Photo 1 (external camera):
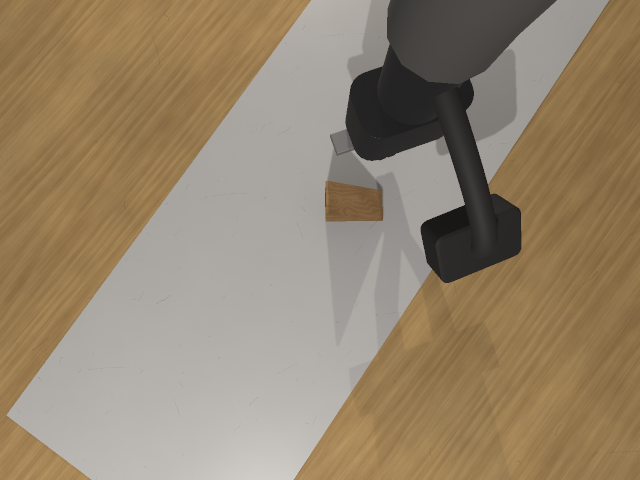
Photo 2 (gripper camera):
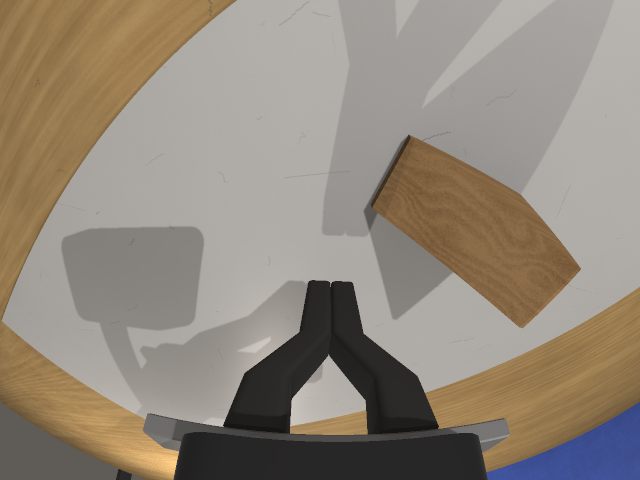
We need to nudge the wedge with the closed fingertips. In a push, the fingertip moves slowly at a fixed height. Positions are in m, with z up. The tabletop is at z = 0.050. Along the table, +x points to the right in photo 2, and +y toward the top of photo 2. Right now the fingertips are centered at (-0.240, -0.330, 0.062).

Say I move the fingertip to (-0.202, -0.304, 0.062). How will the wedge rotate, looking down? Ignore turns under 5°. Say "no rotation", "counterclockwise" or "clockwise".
clockwise

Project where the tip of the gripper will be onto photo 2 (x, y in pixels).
(448, 240)
